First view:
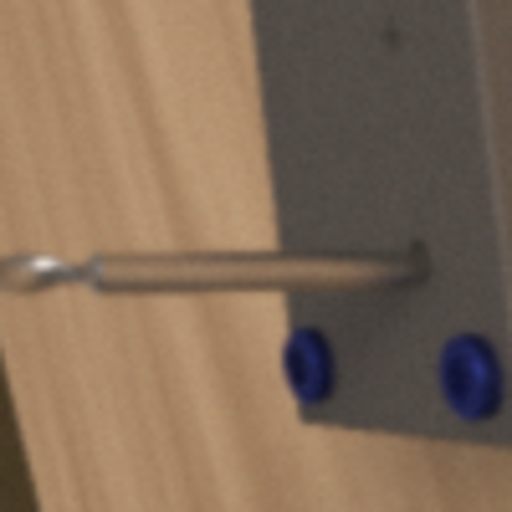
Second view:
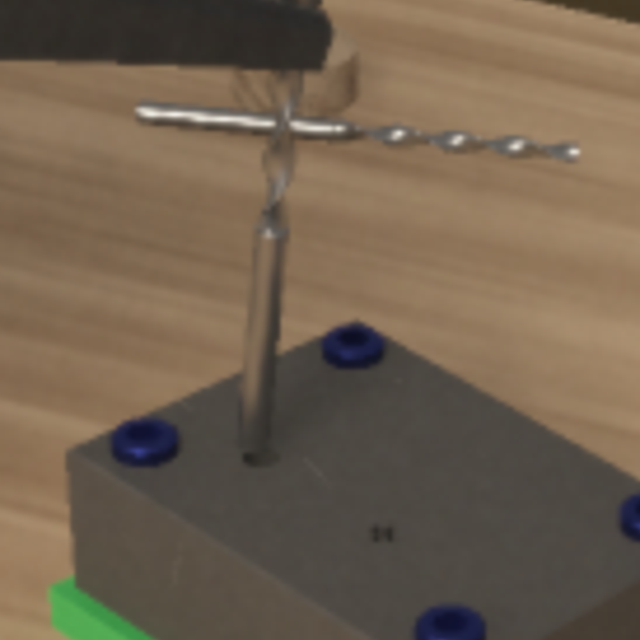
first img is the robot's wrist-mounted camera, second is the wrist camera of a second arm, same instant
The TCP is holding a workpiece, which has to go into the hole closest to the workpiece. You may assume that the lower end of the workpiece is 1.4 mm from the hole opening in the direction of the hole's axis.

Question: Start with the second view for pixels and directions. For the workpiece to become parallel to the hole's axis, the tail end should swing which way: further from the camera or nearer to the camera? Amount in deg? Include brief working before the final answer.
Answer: Leading end at [252, 446]
30 mm back along its center line: [275, 195]
If it were straight, that would be at [244, 187]
The difference has a component of 7.1 px nearer to the camera
At about 5.08 px/mm, that's 7.1 / 5.08 = 1.4 mm
Its tail end leans asin(1.4 / 30) = 3° that way, so its leading end points further from the camera
Final answer: further, 3°
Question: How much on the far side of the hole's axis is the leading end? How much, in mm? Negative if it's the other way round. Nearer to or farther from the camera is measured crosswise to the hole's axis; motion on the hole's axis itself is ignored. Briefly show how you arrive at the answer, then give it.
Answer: The second view: leading end at [252, 446], hole at [260, 457]
The first view: leading end at [408, 270], hole at [420, 262]
Let g be the gap along the axis, d the offset away from the second view's camera, and s the offset to the right in the second view
s ≈ -0.8 mm
In the second view it looks 1.2 mm out along the axis: 0.83 g + 0.56 d = 1.2
In the first view it looks 0.5 mm across the axis (down is positive): 0.74 d - 0.68 s = 0.5
Solving: g = 1.5 mm, d = -0.1 mm
Final answer: -0.1
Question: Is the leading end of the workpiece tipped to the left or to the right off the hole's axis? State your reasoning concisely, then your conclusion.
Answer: Leading end at [252, 446]
30 mm back along its center line: [275, 195]
If it were straight, that would be at [244, 187]
The difference has a component of 30.7 px to the right
At about 10.85 px/mm, that's 30.7 / 10.85 = 2.8 mm
Its tail end leans asin(2.8 / 30) = 5° that way, so its leading end points to the left
Final answer: left
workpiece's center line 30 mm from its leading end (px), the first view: [50, 274]
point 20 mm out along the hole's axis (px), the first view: [191, 289]
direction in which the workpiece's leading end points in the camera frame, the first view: [0.97, 0.02, 0.23]
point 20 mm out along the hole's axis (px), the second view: [255, 289]
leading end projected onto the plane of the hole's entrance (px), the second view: [252, 458]
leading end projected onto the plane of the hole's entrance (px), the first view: [424, 268]
